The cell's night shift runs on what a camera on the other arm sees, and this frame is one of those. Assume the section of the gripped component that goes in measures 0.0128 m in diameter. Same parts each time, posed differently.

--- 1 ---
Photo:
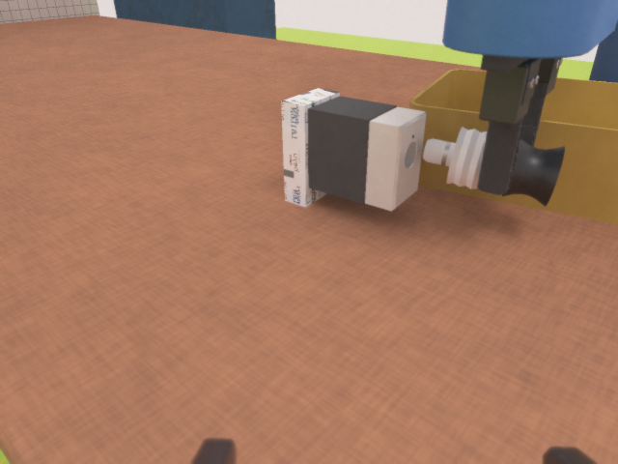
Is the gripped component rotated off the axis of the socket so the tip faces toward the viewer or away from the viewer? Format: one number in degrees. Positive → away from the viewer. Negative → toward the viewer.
-12
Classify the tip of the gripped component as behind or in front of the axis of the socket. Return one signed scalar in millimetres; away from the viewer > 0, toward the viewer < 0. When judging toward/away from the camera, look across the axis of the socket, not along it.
9.2
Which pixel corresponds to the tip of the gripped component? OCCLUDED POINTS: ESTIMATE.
(425, 149)

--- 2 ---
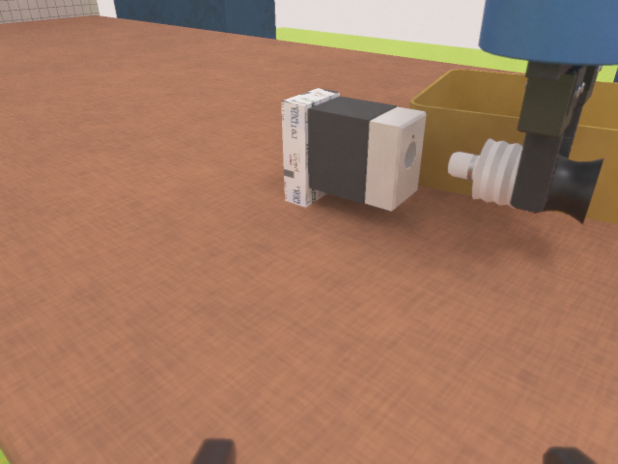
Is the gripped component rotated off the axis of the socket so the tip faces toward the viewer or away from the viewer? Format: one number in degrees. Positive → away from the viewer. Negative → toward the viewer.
-3
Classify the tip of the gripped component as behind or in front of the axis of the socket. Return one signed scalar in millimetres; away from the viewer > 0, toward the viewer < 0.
2.3
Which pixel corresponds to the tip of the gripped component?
(451, 163)

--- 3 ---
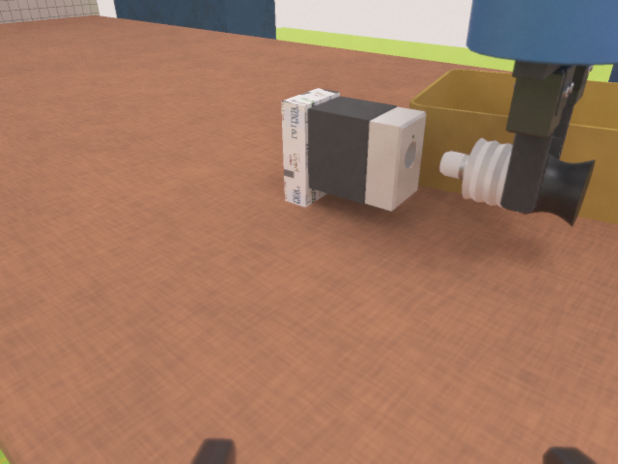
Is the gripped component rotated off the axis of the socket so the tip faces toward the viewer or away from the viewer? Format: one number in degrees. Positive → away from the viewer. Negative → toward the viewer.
0
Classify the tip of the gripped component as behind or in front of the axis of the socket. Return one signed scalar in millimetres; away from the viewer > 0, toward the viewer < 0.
0.0
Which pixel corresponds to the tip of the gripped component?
(443, 162)

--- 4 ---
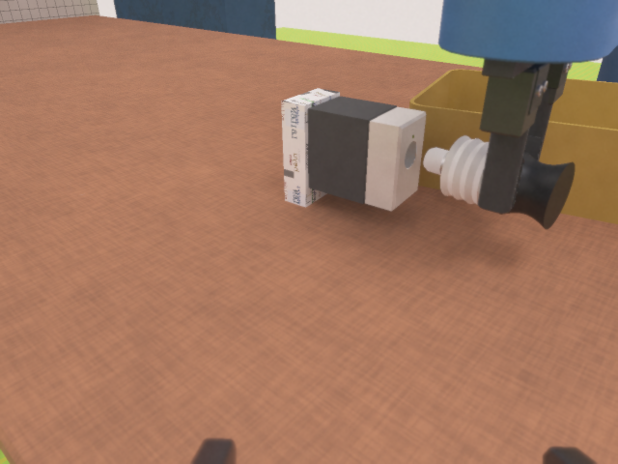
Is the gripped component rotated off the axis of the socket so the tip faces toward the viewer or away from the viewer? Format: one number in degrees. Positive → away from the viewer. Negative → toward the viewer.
7
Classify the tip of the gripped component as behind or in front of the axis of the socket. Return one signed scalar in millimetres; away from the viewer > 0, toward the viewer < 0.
-2.5
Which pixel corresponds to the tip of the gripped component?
(428, 158)

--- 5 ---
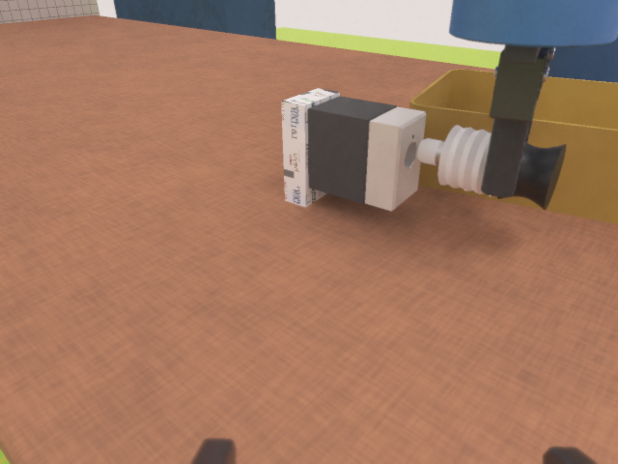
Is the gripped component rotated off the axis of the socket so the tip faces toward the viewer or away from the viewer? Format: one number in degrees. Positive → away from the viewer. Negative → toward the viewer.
-1
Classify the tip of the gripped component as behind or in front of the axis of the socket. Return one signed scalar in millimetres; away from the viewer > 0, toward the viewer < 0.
-1.8
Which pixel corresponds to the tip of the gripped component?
(421, 149)

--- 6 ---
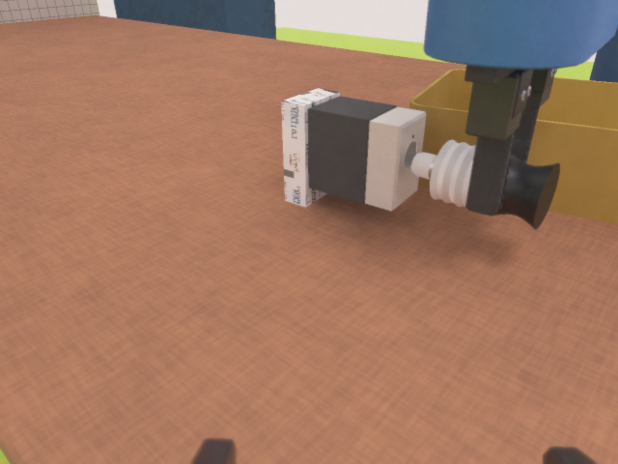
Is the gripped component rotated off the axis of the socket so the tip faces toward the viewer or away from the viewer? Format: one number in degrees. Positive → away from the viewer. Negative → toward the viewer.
3
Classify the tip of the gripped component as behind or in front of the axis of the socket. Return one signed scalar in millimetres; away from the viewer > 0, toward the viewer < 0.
-4.2
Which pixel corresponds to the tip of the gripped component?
(416, 163)

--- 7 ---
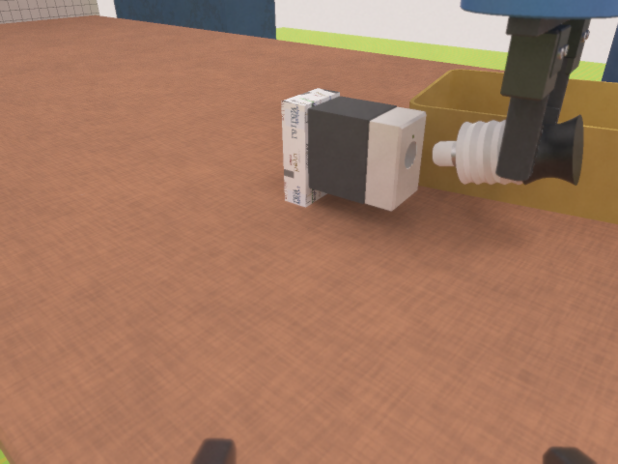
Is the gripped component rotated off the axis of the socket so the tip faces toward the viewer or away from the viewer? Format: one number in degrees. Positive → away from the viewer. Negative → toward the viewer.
4
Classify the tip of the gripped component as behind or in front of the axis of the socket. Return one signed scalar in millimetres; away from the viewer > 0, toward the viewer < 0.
1.3
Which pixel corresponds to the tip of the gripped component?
(436, 154)
